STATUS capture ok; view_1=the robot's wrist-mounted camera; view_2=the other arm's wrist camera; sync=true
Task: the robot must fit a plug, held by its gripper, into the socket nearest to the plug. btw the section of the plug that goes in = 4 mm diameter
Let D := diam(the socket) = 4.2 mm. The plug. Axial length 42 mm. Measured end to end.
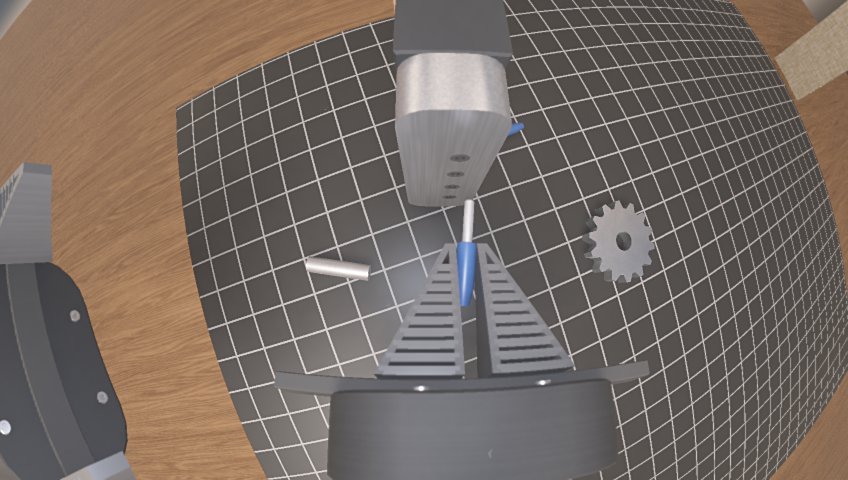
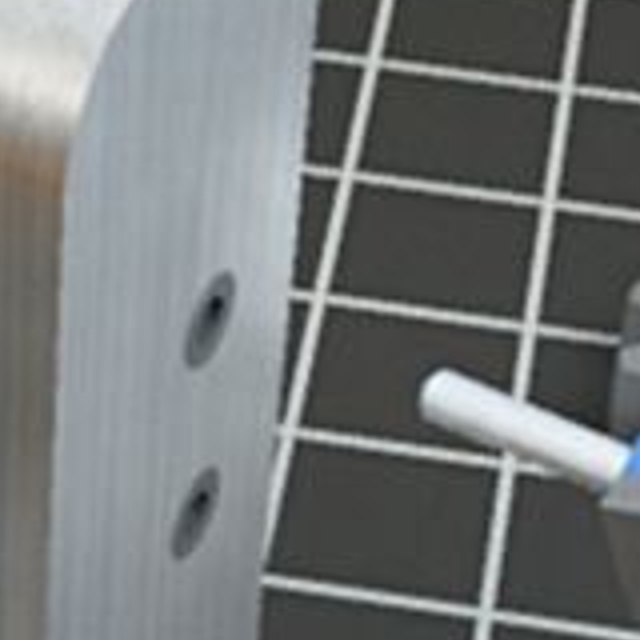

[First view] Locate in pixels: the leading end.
(469, 200)
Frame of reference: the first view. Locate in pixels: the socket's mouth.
(460, 158)
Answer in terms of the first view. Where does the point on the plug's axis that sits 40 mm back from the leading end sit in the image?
(463, 299)
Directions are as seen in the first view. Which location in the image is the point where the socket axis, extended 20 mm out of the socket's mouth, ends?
(461, 204)
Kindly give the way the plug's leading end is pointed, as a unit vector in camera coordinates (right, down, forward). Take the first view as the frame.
[0.09, -0.98, 0.17]
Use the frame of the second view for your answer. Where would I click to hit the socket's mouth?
(209, 320)
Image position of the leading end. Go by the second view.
(429, 391)
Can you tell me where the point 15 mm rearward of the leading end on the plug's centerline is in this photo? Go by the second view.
(599, 464)
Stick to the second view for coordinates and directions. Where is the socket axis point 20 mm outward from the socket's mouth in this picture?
(438, 407)
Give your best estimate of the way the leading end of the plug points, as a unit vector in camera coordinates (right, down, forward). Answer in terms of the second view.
[-0.81, -0.37, 0.46]
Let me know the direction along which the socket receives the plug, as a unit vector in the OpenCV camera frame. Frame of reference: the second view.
[-0.86, -0.35, 0.38]
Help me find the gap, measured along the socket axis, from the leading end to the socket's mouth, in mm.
18 mm
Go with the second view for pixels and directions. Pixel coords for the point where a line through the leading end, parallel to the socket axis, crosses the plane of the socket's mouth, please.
(229, 315)
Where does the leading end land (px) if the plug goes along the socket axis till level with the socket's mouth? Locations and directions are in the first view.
(467, 159)
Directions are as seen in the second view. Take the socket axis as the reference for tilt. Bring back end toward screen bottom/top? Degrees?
Toward screen top, 2°
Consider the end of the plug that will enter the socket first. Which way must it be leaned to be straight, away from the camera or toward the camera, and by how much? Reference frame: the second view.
Toward the camera, 5°
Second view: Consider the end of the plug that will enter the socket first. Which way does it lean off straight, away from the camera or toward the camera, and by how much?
Away from the camera, 5°
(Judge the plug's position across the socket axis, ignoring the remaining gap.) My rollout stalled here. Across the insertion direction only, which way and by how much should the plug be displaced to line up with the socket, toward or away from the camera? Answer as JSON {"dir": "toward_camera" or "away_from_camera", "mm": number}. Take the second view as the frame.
{"dir": "toward_camera", "mm": 4}
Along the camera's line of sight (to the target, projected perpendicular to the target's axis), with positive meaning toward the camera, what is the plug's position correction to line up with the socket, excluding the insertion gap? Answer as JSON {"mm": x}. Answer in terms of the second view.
{"mm": 4}
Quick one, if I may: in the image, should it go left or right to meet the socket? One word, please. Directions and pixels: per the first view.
left
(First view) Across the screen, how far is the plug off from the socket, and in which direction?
3 mm to the right
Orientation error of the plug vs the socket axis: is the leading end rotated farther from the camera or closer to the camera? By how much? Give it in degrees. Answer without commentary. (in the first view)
farther, 3°
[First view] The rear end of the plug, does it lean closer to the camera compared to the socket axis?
yes
